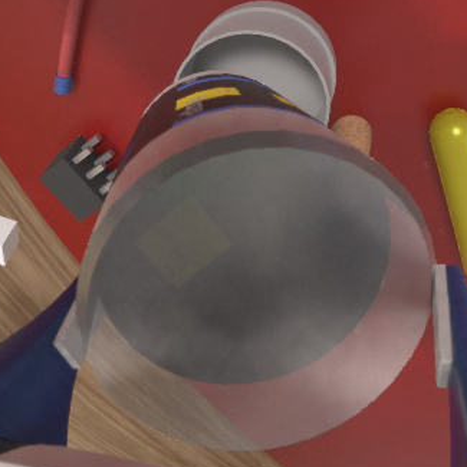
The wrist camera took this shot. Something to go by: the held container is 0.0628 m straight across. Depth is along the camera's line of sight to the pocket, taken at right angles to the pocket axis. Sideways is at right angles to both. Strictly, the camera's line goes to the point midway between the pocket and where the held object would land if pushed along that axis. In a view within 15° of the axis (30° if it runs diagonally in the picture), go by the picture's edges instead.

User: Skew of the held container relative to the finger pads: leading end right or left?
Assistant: left
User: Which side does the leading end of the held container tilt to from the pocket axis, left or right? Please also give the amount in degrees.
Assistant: 9° left
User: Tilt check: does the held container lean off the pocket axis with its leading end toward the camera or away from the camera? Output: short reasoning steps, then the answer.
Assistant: Leading end at (215, 153)
50 mm back along its center line: (227, 198)
If it were straight, that would be at (182, 245)
The difference has a component of 48.9 px toward the camera
At about 2.62 px/mm, that's 48.9 / 2.62 = 18.7 mm
Its tail end leans asin(18.7 / 50) = 22° that way, so its leading end points away from the camera
Answer: away
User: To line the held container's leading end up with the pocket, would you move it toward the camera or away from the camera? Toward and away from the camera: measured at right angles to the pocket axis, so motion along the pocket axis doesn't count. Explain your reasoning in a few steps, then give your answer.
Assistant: Leading end at (215, 153), pocket at (248, 108)
Gap along the axis ≈ 30.9 mm
Pushed straight in, it lands at (230, 115)
Its miss has a component of 13.6 px away from the camera
Scale that way ≈ 2.08 px/mm
Offset = 13.6 / 2.08 = 6.5 mm
Answer: toward
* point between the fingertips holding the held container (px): (253, 277)
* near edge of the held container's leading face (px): (239, 78)
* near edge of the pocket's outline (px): (278, 40)
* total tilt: 24°
